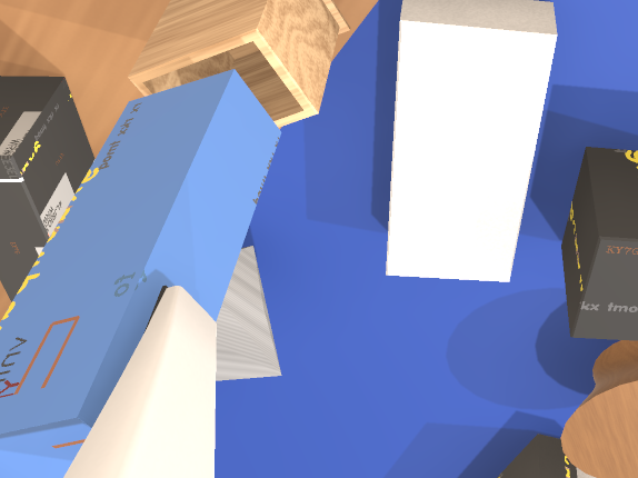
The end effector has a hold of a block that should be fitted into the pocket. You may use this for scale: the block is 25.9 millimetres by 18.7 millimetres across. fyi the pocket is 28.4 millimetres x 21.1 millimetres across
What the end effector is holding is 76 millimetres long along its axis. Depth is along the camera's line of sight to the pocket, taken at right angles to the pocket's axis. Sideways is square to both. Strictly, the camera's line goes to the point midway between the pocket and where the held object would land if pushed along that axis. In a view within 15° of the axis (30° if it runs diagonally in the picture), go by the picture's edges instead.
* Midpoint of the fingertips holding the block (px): (112, 326)
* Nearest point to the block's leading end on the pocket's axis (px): (213, 125)

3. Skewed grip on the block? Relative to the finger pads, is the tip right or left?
Right
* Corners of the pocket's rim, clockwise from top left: (142, 82), (253, 41), (304, 110), (199, 147)
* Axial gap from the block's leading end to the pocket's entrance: 10.1 mm

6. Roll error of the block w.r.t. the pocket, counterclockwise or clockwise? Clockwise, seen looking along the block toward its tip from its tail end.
Clockwise

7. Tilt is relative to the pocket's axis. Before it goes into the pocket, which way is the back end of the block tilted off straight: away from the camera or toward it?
The back end is tilted 2.6° away from the camera.

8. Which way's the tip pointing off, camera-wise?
Toward the camera.
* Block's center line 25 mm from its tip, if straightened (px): (172, 200)
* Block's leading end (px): (206, 117)

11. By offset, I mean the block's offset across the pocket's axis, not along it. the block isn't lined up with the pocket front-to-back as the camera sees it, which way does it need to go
back, away from the camera

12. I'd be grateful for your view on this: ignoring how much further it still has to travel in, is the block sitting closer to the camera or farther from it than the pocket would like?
closer
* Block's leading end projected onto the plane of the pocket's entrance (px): (218, 88)
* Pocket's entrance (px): (224, 96)

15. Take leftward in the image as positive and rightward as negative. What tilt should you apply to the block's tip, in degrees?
1.7°

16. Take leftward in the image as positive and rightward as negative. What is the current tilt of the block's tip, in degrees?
-1.7°
